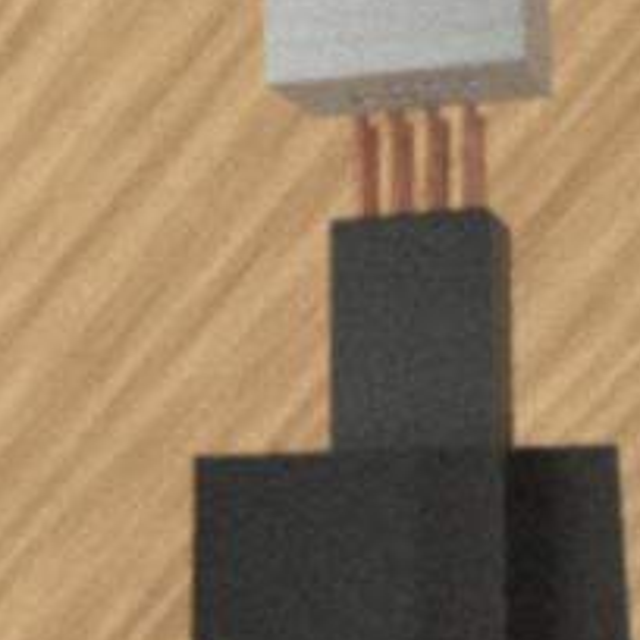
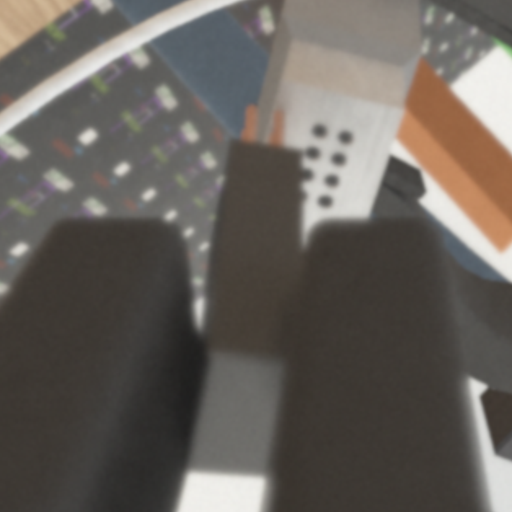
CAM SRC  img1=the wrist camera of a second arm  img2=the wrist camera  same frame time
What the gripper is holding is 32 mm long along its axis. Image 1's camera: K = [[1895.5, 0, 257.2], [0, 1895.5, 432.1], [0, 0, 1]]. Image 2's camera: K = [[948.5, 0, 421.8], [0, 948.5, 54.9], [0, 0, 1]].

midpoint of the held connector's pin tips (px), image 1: (419, 116)
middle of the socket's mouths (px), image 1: (412, 91)
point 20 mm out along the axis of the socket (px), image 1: (420, 396)
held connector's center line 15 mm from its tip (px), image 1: (421, 331)
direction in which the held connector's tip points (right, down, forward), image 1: [0.00, -0.99, 0.14]
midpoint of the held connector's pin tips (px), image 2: (258, 146)
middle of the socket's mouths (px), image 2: (322, 167)
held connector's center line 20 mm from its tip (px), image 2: (249, 295)
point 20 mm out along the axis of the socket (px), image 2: (304, 314)
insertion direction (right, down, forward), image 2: [-0.03, -0.46, 0.89]
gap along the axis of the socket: 0 mm
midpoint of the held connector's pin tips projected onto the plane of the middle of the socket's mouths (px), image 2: (259, 144)
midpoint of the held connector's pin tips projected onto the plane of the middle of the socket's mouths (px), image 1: (419, 111)

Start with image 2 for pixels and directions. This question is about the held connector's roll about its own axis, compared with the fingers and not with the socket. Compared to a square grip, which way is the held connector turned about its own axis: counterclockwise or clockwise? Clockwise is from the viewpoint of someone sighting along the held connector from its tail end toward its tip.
clockwise

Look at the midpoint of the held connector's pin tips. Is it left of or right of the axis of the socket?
left

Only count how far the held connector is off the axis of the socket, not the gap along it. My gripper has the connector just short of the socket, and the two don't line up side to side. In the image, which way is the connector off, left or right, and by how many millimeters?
Left, 6 mm

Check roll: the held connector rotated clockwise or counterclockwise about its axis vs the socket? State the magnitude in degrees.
2 degrees counterclockwise

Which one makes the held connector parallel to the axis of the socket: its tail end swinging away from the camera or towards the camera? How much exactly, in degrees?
1 degree towards

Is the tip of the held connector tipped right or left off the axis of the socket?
left

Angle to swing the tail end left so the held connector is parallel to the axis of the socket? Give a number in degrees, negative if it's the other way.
5

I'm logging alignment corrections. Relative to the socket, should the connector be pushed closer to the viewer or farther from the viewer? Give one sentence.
It should be pushed farther from the viewer.

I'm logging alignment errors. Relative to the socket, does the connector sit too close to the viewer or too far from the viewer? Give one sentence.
It sits too close to the viewer.
